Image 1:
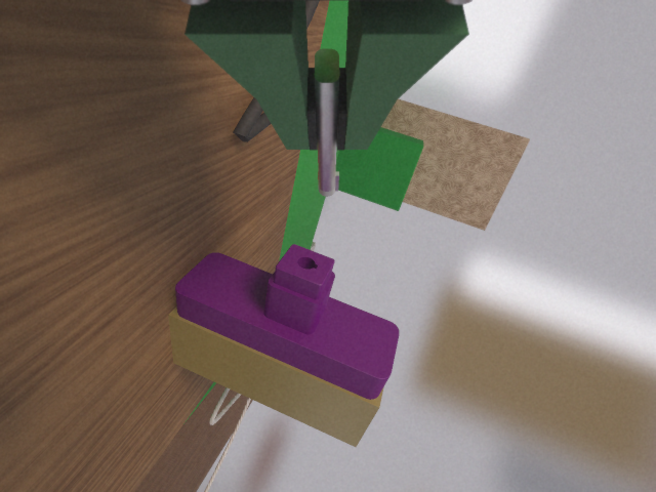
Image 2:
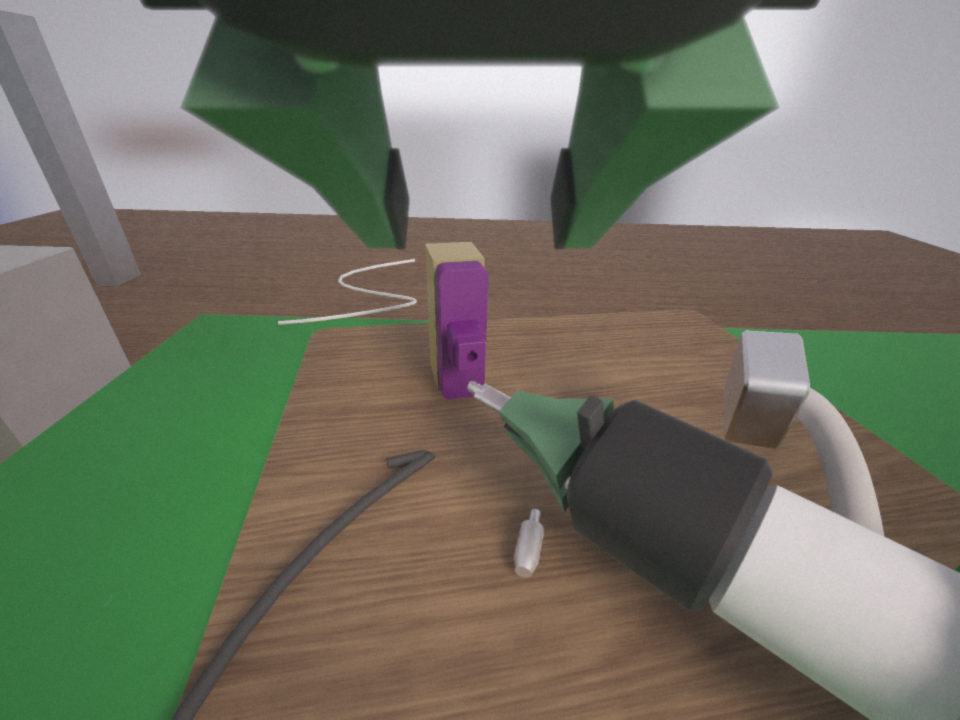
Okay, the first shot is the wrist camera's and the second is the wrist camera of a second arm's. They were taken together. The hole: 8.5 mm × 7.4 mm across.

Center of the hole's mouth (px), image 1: x=306, y=262
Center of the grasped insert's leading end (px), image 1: x=327, y=189
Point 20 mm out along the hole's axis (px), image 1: x=315, y=223
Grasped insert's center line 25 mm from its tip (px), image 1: x=327, y=148
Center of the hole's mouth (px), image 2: x=472, y=356
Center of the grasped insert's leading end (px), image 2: x=471, y=386
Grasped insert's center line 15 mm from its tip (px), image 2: x=490, y=397
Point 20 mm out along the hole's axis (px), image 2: x=479, y=373
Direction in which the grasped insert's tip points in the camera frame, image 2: [-0.73, -0.37, 0.57]
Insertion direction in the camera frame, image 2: [-0.24, -0.51, 0.82]
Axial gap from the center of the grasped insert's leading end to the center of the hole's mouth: 31 mm
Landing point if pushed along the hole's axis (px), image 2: x=460, y=358
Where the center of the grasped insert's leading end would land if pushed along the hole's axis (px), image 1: x=312, y=252
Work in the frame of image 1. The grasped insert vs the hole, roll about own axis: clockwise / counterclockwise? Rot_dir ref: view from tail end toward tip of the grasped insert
Counterclockwise
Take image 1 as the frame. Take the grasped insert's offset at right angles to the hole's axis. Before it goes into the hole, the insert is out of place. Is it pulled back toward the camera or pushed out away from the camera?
Pushed out
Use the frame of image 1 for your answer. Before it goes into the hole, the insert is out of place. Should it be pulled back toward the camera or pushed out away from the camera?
Pulled back
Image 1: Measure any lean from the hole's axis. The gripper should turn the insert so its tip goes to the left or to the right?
So the tip goes to the left.
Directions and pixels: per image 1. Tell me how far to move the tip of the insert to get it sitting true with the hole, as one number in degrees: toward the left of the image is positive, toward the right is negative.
6.9°
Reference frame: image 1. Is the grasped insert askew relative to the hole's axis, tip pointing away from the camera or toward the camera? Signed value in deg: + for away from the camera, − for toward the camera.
32.0
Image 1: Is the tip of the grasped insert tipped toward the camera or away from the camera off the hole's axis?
Away
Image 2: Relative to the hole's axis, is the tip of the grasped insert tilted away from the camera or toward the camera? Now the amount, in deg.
12.4° toward
